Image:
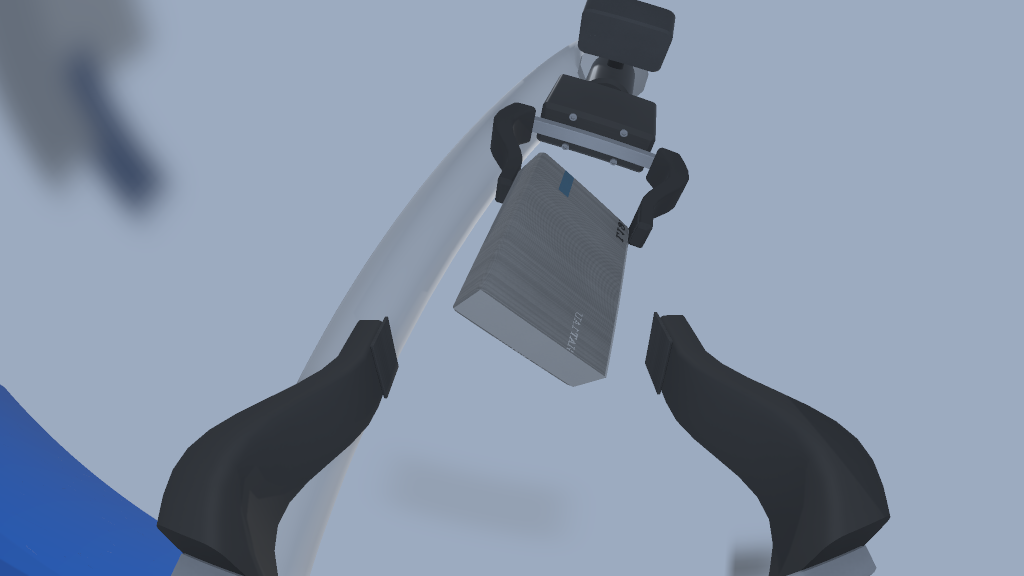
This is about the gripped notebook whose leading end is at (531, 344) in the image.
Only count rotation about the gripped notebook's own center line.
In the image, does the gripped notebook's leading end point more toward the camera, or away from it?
Toward
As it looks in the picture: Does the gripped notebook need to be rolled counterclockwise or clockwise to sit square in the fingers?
Counterclockwise
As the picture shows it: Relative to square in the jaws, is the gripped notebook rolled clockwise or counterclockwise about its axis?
Clockwise
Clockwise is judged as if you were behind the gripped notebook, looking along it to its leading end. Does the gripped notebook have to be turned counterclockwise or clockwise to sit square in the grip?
Clockwise
